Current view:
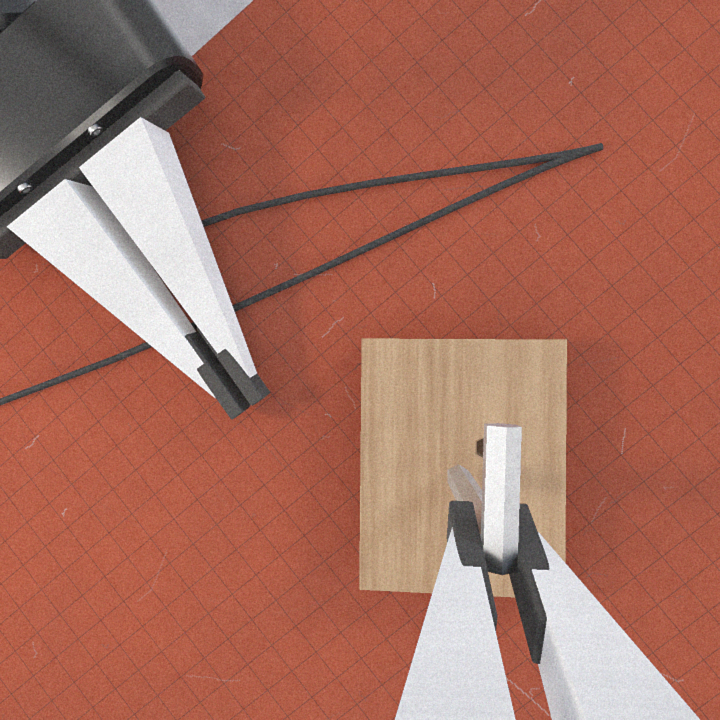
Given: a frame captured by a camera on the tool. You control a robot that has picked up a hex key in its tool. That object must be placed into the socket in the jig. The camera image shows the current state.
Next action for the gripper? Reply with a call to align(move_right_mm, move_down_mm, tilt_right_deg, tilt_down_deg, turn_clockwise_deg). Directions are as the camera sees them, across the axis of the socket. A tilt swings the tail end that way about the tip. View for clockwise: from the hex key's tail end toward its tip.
align(11.2, -8.6, -3, 0, -1)
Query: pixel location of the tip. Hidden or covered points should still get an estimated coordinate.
[457, 475]
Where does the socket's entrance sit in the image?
[487, 448]
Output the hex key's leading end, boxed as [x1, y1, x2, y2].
[448, 466, 466, 485]
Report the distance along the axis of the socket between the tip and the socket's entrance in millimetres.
Can't tell exactly from nearly end-on: roughly 0 to 18 mm. A look from the side would help.
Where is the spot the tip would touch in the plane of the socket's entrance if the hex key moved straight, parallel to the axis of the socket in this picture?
[456, 471]
